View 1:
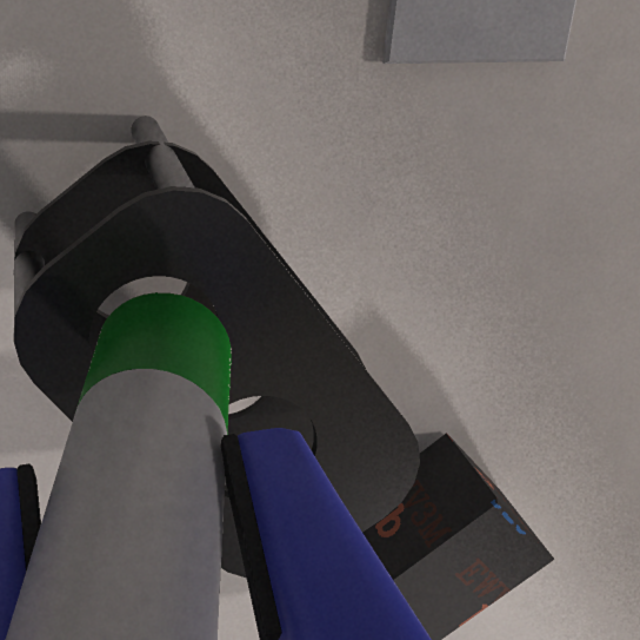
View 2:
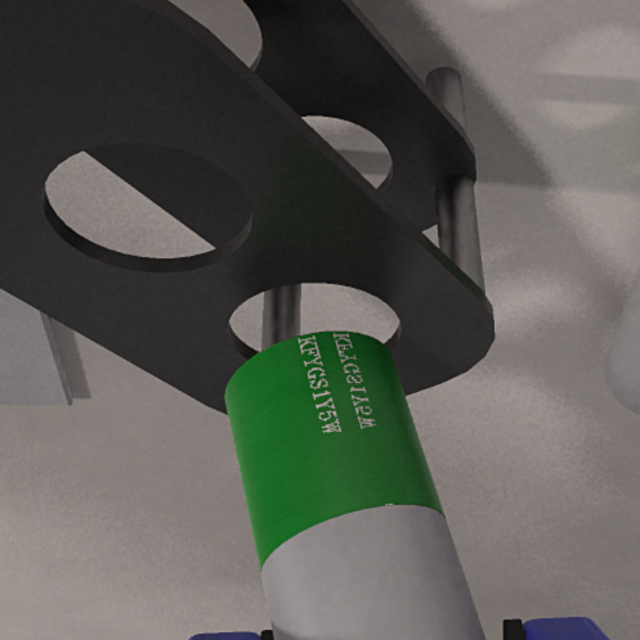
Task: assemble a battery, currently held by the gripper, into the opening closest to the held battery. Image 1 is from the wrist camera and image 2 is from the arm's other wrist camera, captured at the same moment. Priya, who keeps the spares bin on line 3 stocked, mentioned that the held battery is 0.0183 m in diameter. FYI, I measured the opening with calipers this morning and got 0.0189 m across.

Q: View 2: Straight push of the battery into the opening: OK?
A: Not yet. Tilt the battery's back end 13 deg left and 2 deg away from the camera, pivoting on its tip. Shift the battery 0.0005 m right and 0.0006 m towards the camera. Then guide it straight in.
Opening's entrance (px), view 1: (155, 337)
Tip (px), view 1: (164, 350)
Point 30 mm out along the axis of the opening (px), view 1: (190, 456)
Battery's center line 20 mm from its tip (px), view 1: (149, 436)
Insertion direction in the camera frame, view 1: [-0.09, -0.40, 0.91]
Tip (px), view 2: (309, 379)
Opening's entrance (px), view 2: (314, 332)
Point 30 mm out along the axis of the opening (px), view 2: (312, 608)
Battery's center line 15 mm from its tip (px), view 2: (343, 506)
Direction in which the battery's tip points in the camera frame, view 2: [-0.27, -0.76, 0.59]
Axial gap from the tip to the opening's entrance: 0.0055 m
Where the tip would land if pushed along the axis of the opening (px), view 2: (310, 335)
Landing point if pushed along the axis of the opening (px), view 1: (158, 333)
